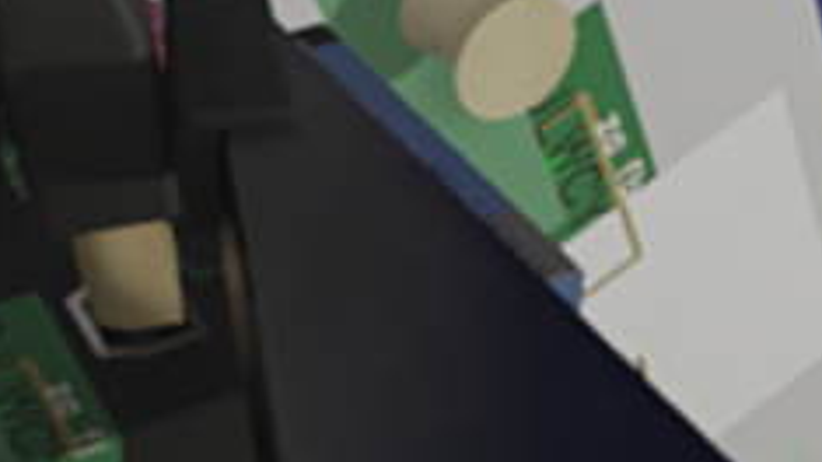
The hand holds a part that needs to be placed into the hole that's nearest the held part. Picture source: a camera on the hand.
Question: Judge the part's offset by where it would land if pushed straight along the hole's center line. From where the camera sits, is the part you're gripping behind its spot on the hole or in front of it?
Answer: In front

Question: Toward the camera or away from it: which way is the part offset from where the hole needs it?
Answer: Toward

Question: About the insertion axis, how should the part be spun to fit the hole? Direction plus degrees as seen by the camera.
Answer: CCW 21°

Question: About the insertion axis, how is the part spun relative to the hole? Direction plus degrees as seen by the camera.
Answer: CW 21°

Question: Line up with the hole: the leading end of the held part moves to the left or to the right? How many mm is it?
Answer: 0.3 mm left

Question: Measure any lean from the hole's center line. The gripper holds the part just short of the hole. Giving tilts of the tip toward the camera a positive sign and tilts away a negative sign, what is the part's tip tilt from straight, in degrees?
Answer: -4°

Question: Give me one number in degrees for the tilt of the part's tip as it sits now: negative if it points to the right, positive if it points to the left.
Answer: -9°

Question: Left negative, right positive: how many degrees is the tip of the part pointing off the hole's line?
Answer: 9°

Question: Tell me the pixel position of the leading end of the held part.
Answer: x=136, y=293

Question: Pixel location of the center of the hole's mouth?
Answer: x=133, y=311

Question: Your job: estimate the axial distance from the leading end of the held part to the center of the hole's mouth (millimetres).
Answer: 4.3

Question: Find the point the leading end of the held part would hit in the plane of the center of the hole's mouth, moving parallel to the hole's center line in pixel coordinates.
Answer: x=137, y=332

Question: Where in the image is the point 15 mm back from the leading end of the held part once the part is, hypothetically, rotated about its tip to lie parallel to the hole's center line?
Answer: x=130, y=145

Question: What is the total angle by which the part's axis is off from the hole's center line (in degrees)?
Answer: 10
